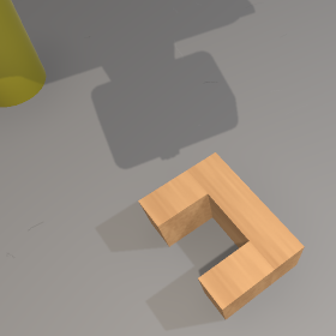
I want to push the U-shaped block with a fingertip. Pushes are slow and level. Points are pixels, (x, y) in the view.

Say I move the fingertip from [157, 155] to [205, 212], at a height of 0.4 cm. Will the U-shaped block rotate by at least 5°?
No
